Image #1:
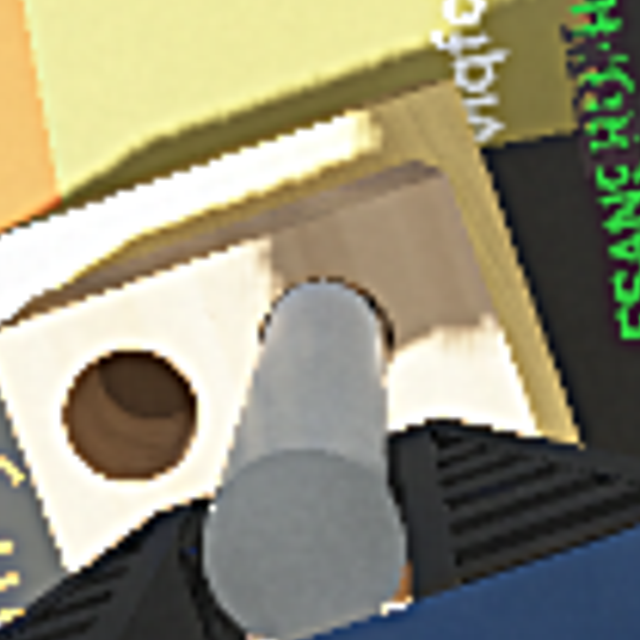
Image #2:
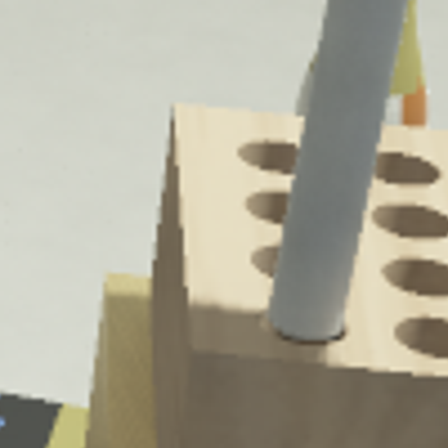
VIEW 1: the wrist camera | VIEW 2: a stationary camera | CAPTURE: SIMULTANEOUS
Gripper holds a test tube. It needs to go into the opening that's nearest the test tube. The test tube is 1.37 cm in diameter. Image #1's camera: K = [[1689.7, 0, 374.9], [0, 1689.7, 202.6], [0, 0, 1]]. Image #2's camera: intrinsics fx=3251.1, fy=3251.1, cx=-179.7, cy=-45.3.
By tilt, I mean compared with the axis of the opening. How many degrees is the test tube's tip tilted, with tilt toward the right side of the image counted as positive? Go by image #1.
2°
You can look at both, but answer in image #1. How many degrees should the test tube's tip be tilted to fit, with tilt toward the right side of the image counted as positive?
-2°
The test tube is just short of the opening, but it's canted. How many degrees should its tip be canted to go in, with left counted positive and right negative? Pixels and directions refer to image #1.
+2°
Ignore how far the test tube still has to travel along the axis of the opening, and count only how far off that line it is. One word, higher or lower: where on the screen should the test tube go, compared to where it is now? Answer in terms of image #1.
lower
